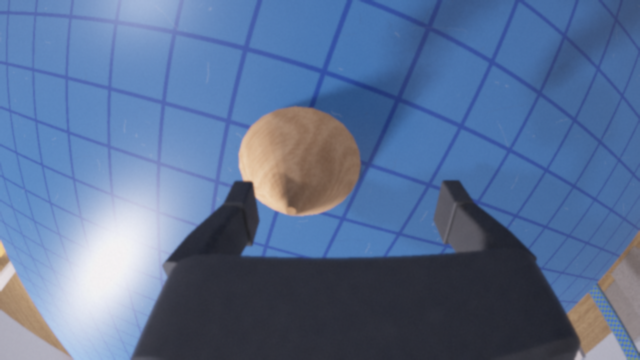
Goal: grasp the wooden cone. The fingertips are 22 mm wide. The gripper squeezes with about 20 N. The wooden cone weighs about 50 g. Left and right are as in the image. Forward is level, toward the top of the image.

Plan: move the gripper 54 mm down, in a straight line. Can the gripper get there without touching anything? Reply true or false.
false

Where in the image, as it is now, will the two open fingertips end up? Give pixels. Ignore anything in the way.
[273, 154] and [411, 154]
